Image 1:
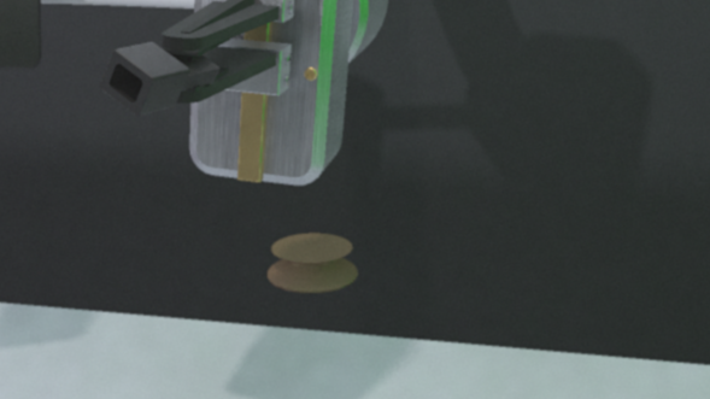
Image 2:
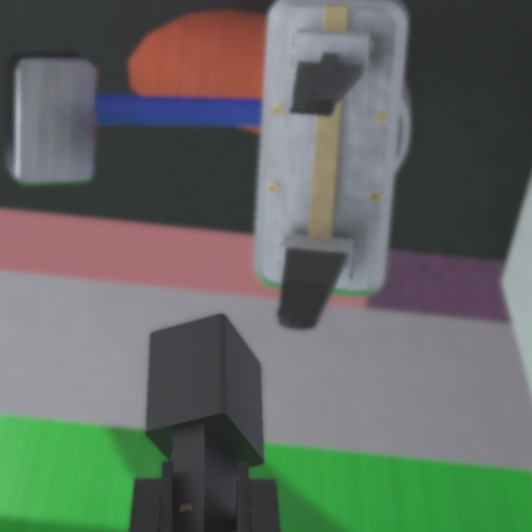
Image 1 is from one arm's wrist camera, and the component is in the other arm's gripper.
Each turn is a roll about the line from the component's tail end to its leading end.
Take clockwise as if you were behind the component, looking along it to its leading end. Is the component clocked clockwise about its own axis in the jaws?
no

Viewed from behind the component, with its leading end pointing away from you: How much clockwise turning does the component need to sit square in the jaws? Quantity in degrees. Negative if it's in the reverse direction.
+25
